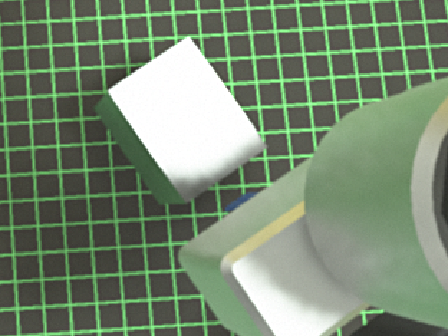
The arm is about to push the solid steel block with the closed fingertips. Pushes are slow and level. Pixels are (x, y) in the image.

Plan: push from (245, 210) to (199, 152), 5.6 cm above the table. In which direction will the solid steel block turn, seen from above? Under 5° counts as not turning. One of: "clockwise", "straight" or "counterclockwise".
straight
